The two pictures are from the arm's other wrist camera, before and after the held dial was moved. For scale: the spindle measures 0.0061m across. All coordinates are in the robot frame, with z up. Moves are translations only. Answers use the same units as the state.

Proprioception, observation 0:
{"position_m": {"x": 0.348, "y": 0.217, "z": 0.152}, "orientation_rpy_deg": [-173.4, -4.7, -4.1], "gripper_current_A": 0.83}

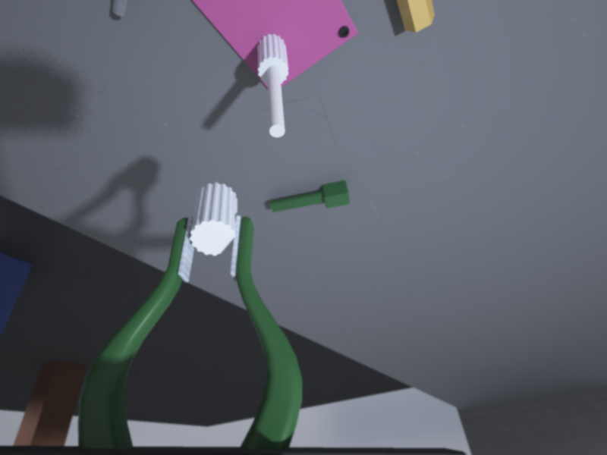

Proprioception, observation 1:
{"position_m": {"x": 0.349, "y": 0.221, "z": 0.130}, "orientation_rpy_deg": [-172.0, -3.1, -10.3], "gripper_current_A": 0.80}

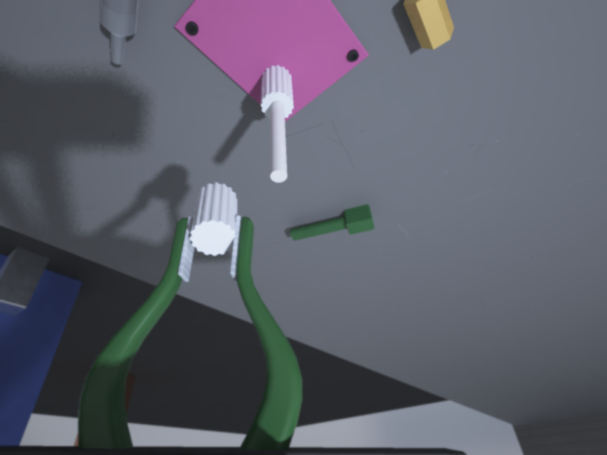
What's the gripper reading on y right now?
0.221
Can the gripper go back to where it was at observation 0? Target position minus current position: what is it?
{"x": -0.001, "y": -0.004, "z": 0.022}
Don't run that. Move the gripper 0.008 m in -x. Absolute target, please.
{"x": 0.341, "y": 0.221, "z": 0.130}
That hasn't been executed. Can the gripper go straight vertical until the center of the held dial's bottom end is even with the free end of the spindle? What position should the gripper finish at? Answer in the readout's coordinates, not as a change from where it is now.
{"x": 0.349, "y": 0.221, "z": 0.126}
